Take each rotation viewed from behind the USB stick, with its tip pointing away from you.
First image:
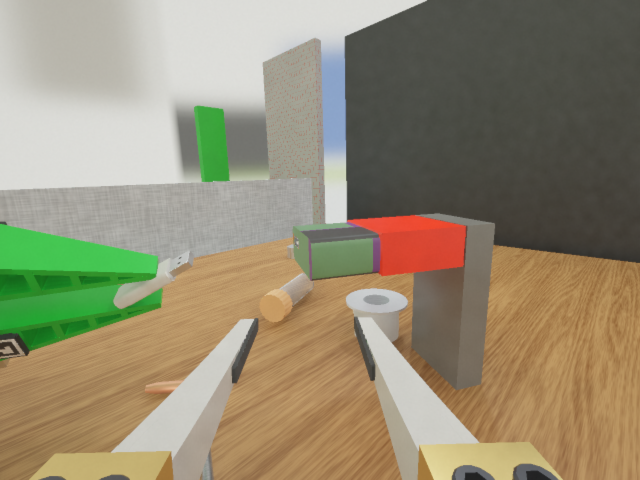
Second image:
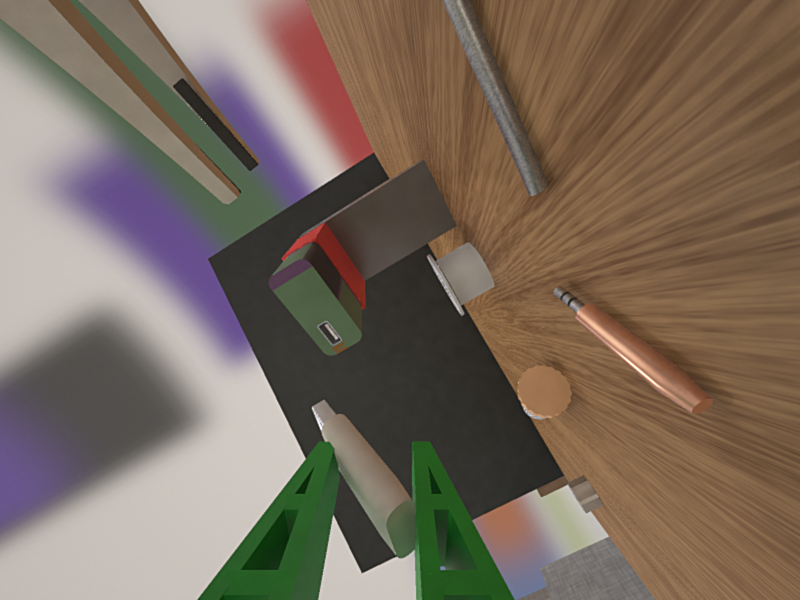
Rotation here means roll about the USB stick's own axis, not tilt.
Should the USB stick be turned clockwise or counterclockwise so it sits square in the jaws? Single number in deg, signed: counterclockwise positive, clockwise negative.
-14
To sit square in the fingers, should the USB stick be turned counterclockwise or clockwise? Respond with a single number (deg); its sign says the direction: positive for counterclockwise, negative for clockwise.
-14
